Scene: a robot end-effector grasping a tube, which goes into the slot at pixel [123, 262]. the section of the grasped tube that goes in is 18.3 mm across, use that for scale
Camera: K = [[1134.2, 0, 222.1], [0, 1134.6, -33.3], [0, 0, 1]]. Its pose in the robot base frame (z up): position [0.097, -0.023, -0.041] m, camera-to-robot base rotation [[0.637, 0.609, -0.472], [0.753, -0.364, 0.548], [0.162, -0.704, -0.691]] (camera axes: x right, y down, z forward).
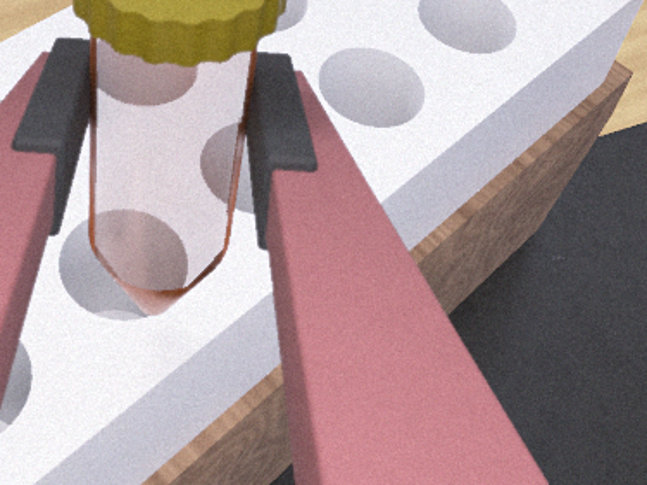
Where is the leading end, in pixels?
(154, 301)
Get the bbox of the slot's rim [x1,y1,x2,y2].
[58, 209, 187, 320]
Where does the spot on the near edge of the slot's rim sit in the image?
(116, 320)
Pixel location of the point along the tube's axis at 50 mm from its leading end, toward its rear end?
(174, 42)
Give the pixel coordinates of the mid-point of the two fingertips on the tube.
(171, 82)
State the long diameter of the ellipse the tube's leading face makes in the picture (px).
33 px
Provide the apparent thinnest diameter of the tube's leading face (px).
29 px
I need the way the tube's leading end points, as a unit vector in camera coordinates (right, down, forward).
[-0.08, 0.76, 0.65]
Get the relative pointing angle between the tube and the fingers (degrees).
63°
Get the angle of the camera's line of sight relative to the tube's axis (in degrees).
33°
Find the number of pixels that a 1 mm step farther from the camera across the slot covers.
5.9
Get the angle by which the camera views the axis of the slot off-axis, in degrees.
34°
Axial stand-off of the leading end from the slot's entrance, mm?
4.9 mm
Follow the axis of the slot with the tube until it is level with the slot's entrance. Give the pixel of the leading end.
(151, 320)
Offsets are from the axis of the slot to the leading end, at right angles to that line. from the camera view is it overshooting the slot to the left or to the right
to the right
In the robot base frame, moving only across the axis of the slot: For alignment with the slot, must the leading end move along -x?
yes
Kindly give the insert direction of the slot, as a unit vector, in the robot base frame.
[0.07, 0.00, -1.00]
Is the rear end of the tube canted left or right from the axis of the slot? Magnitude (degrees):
left, 2°
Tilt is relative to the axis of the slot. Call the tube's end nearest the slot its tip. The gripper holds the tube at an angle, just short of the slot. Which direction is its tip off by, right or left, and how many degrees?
Right, 2 degrees
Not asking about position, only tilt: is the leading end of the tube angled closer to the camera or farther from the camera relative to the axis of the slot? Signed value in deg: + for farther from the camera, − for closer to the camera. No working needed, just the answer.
-1
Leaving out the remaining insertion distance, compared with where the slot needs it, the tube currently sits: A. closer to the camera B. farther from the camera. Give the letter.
A
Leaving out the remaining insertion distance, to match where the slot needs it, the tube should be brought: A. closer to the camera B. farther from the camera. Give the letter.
B
